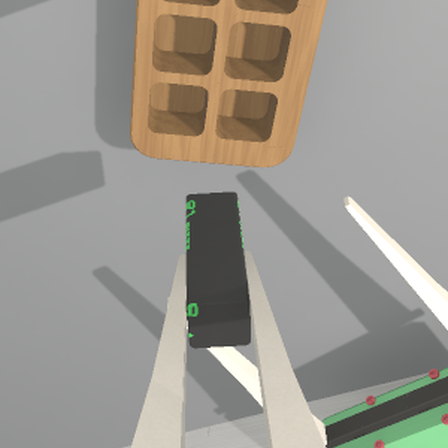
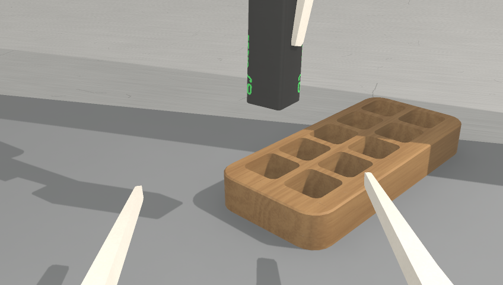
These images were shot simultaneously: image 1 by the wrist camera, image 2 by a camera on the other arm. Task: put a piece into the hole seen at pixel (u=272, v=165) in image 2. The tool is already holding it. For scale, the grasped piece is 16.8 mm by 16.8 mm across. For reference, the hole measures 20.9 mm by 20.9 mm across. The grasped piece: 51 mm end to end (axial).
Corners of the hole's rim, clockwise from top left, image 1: [150, 81], [209, 87], [203, 137], [147, 132]
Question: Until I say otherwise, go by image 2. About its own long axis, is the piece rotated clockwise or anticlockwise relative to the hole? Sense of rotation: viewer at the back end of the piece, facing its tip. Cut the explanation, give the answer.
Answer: Anticlockwise
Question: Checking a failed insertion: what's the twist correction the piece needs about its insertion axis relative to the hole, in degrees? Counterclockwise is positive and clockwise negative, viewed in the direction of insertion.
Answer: -10°
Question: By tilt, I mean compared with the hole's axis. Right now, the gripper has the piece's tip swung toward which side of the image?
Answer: Left
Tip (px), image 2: [273, 101]
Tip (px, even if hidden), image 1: [212, 213]
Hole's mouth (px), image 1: [177, 110]
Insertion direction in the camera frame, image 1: [-0.02, -0.62, 0.79]
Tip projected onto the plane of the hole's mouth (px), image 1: [209, 146]
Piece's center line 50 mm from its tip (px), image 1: [219, 322]
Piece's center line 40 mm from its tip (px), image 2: [276, 3]
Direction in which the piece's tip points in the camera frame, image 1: [-0.03, -0.58, 0.81]
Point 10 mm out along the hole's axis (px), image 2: [272, 146]
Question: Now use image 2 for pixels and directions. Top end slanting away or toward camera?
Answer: away
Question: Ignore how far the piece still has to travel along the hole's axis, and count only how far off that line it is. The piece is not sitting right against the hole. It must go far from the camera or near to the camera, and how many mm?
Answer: Far from the camera, by 19.4 mm.
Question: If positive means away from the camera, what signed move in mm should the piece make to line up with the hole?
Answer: +19.4 mm
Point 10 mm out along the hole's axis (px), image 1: [177, 124]
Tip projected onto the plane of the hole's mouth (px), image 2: [273, 185]
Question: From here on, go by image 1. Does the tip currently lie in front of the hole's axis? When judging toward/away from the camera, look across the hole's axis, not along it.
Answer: No
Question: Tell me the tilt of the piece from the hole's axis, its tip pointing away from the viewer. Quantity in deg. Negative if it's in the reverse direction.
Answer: 3
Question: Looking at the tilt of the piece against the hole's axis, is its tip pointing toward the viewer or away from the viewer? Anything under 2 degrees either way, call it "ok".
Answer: Away
